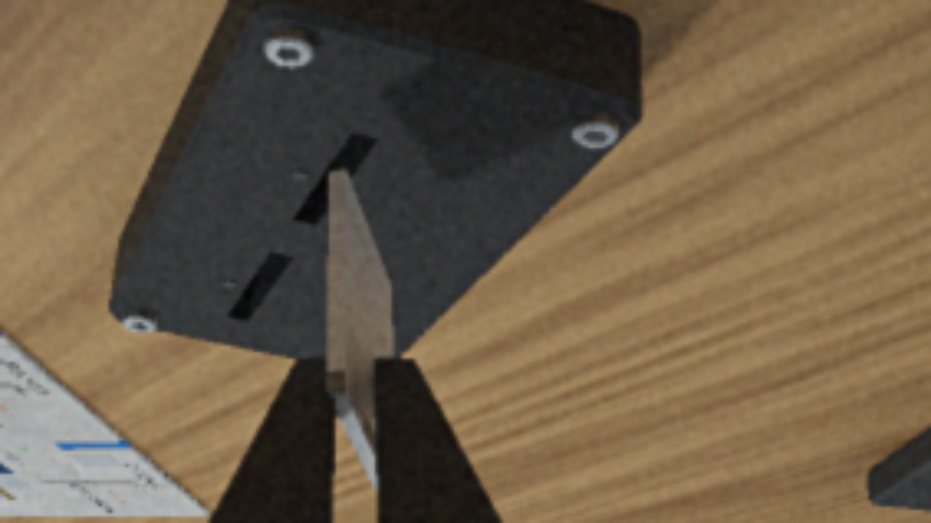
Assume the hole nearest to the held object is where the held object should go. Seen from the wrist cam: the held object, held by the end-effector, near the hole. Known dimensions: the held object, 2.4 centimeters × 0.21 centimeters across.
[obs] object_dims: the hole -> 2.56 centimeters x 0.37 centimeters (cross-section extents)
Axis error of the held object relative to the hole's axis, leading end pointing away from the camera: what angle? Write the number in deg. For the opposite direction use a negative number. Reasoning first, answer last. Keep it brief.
If it were straight, the held object would be seen about 62° from end-on
It's seen about 50° from end-on
Its tail end leans 62 - 50 = 12° nearer to the camera, so its leading end points further from the camera
=> 12

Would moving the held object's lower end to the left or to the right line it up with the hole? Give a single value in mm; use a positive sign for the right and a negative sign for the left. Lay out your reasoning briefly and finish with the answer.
Leading end at x=362, y=230, hole at x=333, y=181
Gap along the axis ≈ 10.1 mm
Pushed straight in, it lands at x=367, y=162
Its miss has a component of 32.6 px to the right
Scale that way ≈ 7.61 px/mm
Offset = 32.6 / 7.61 = 4.3 mm
=> -4.3

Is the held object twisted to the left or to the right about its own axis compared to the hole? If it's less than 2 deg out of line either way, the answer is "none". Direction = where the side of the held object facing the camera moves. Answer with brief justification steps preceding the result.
Across its leading end, its midline runs from x=353, y=232 to x=370, y=229
Matched to the hole, that would run from x=354, y=229 to x=369, y=232
So it's rolled about 34° to the left
=> left

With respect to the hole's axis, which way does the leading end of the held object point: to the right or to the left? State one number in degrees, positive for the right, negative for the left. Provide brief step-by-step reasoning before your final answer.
Leading end at x=362, y=230
30 mm back along its center line: x=362, y=433
If it were straight, that would be at x=343, y=454
The difference has a component of 16.6 px to the right
At about 8.57 px/mm, that's 16.6 / 8.57 = 1.9 mm
Its tail end leans asin(1.9 / 30) = 4° that way, so its leading end points to the left
=> -4

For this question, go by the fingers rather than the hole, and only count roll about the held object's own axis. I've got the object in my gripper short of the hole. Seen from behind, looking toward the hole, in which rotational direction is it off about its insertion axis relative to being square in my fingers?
Counter-clockwise

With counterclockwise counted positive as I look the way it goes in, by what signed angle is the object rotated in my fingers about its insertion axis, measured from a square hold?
14°

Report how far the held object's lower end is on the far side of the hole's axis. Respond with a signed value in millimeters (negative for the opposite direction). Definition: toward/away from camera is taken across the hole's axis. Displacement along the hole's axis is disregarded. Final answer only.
-5.7
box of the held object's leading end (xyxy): [329, 168, 391, 287]
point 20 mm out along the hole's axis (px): x=320, y=317
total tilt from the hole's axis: 12 deg
